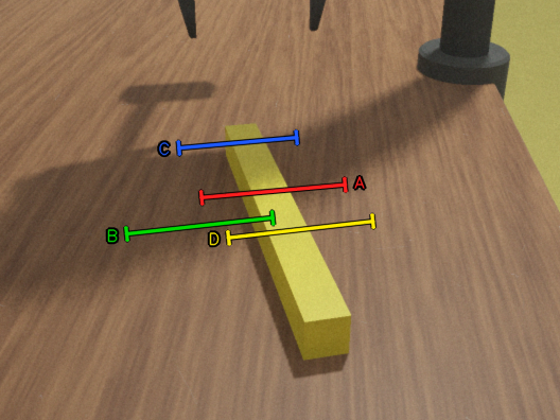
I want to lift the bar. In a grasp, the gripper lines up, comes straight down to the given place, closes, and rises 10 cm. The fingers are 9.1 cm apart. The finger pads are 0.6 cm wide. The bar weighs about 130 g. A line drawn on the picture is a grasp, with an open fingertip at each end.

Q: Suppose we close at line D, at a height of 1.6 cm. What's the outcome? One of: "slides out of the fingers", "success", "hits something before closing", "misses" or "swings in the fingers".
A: success
